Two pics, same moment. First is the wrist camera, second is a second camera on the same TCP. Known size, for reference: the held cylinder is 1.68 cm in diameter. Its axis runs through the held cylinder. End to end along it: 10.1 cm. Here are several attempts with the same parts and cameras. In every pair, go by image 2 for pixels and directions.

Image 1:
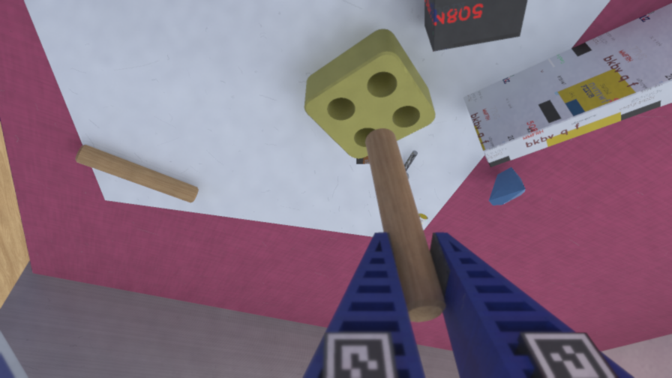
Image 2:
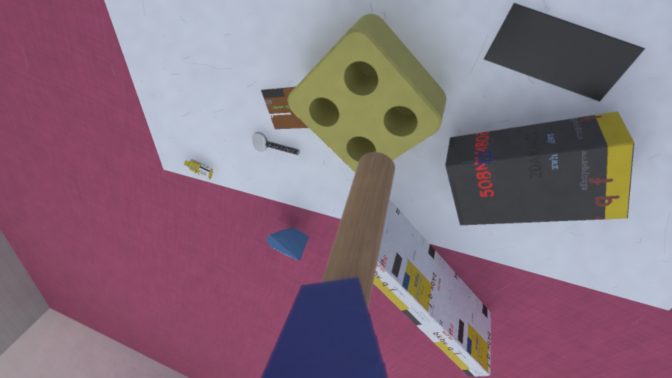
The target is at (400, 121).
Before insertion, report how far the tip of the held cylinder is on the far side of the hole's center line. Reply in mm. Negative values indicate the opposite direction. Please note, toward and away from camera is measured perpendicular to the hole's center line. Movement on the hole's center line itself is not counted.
-4
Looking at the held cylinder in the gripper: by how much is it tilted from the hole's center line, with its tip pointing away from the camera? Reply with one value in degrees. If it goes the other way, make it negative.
-2
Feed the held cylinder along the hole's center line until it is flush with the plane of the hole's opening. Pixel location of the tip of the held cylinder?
(398, 113)
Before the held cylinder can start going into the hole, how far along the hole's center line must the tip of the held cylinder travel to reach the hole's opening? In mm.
50 mm

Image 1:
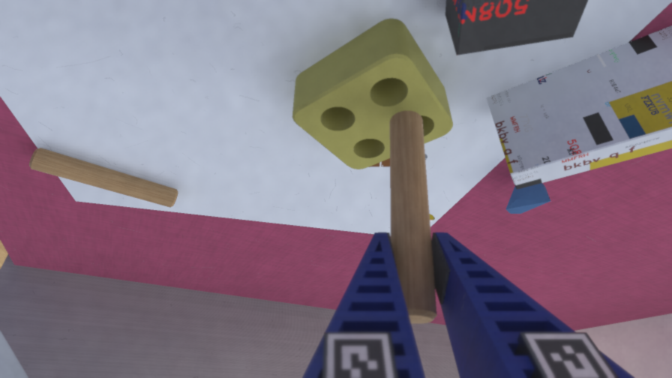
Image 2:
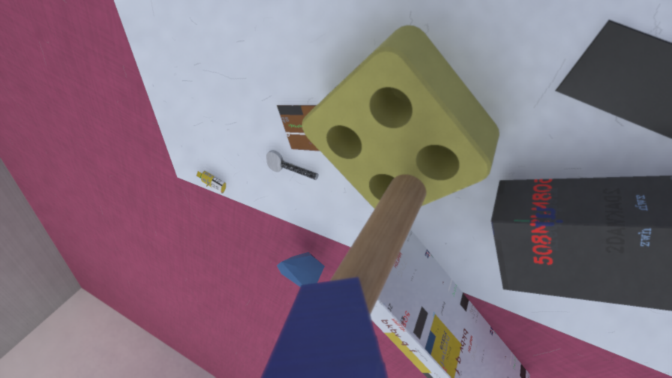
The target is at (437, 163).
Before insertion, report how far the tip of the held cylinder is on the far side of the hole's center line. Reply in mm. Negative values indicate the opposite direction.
+13
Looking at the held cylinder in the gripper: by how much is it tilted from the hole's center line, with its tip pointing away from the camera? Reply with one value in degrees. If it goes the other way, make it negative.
+4
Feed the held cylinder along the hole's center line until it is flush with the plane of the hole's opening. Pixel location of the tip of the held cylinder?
(414, 177)
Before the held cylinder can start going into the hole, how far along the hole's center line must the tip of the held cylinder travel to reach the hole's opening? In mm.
8 mm

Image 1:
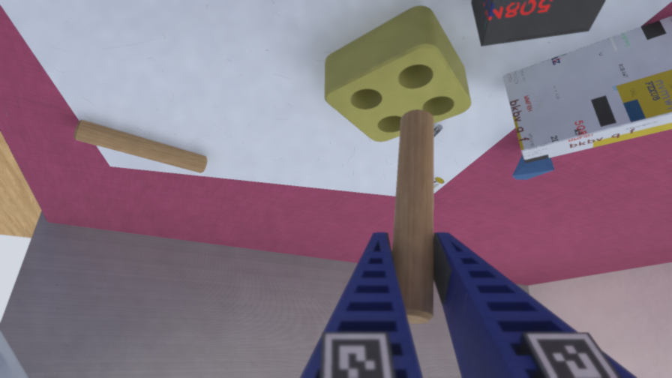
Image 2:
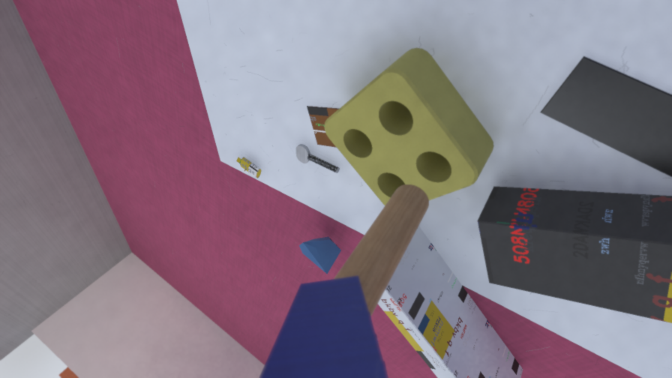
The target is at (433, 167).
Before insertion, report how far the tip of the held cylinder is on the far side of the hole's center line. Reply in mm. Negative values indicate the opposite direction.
-2
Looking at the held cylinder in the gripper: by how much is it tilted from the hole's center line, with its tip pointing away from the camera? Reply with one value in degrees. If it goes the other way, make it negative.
+10
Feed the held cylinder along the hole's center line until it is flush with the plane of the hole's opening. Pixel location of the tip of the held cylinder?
(435, 164)
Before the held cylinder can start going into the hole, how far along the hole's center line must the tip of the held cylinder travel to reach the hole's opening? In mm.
29 mm

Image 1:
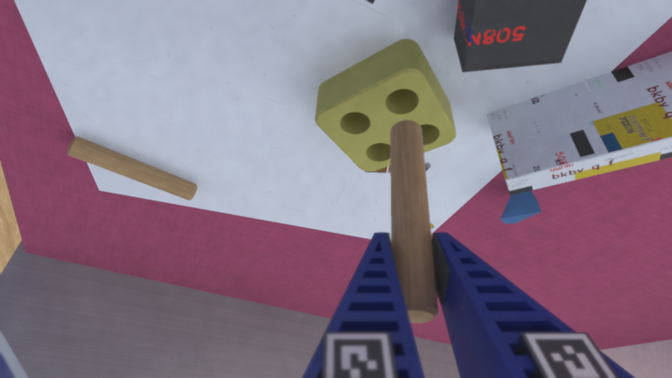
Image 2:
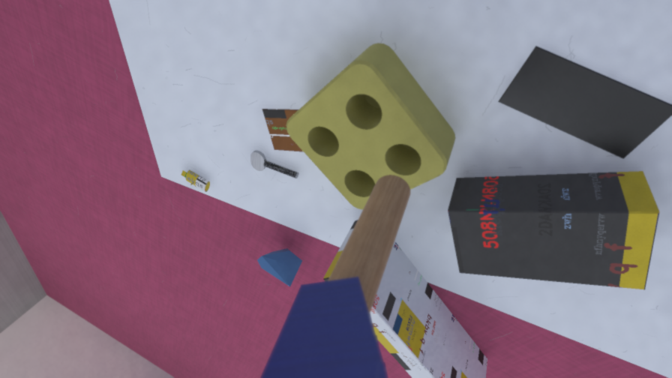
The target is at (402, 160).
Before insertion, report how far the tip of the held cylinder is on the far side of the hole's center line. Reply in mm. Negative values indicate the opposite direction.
-1
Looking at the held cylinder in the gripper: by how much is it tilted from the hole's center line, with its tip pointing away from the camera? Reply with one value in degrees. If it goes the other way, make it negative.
+4
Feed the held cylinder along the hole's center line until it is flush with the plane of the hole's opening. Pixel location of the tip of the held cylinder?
(406, 160)
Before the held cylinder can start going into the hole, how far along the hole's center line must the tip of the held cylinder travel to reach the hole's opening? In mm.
25 mm
